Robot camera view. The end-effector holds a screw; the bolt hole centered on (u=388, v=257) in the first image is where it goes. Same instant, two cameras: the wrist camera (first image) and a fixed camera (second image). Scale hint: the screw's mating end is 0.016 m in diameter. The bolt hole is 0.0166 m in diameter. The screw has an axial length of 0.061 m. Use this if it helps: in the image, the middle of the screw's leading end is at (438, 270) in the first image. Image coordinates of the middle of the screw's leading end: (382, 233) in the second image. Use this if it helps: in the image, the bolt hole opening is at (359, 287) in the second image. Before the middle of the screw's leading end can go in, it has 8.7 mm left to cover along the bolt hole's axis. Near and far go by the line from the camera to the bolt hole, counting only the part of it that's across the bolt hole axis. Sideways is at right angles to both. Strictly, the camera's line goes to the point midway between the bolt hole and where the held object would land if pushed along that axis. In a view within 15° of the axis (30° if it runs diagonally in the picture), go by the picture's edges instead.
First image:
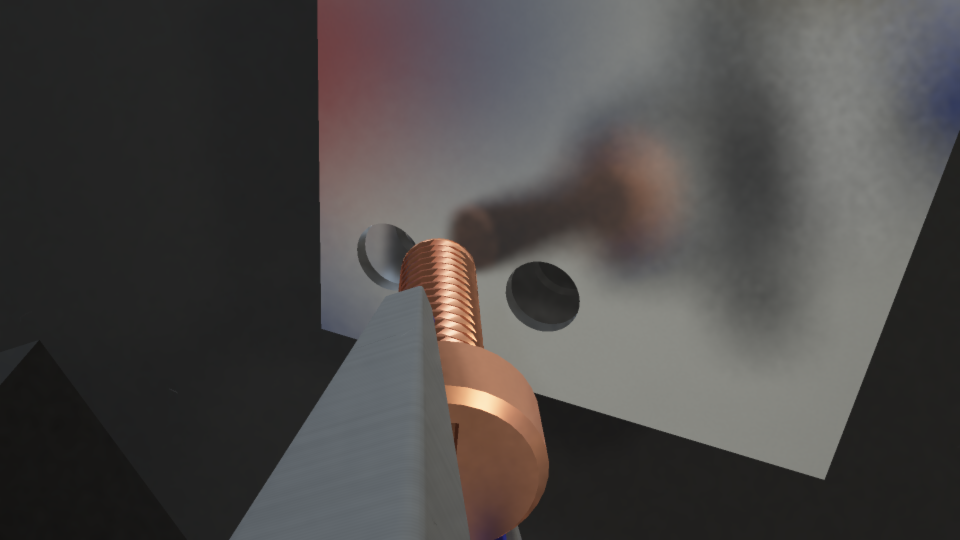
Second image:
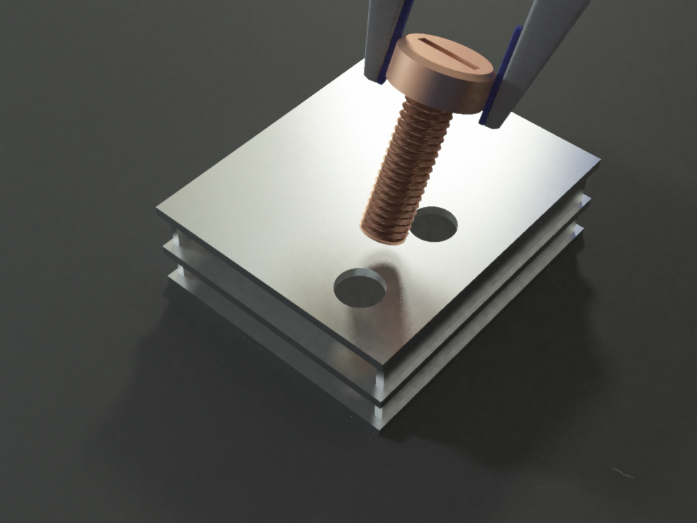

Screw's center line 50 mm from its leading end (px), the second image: (435, 89)
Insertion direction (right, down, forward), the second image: [-0.01, 0.67, 0.75]
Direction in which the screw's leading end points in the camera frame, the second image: [-0.30, 0.83, 0.48]
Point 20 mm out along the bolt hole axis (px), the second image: (360, 243)
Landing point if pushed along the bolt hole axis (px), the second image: (381, 251)
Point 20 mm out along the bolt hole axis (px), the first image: (342, 293)
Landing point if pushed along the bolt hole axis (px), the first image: (454, 254)

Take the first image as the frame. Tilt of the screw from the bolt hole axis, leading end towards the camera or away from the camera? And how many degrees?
Away, 16 deg

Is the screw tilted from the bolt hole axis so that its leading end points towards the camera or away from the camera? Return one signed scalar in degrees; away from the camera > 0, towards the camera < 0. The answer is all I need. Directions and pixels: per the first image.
16

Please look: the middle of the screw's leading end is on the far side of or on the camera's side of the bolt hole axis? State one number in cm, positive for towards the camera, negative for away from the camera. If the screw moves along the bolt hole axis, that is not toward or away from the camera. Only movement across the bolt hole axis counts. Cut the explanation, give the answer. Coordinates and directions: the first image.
1.41

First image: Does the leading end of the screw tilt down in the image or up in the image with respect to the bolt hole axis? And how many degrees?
Up, 19 deg
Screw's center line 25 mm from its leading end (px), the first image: (438, 335)
